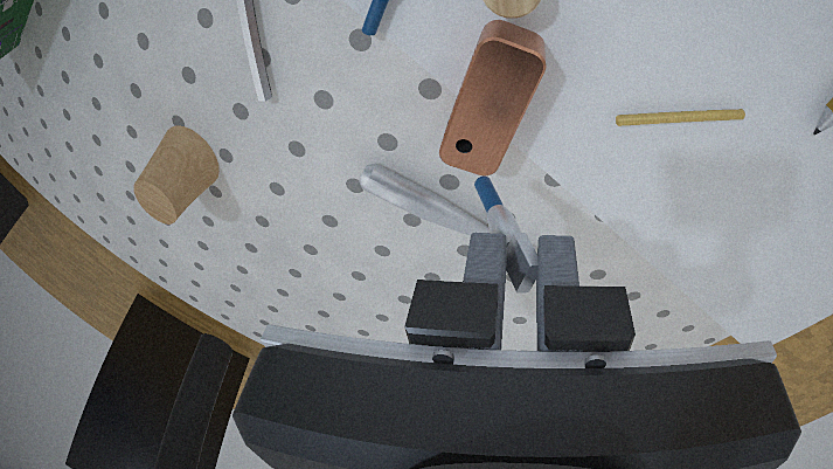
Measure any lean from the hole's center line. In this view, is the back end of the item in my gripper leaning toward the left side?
No
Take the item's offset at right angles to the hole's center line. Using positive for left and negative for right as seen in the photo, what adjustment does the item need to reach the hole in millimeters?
+9.9 mm
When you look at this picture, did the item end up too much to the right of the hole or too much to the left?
right
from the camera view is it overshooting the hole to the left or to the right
to the right
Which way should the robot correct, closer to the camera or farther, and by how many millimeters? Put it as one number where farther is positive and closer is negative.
+2.5 mm
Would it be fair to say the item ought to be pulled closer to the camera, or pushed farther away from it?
pushed
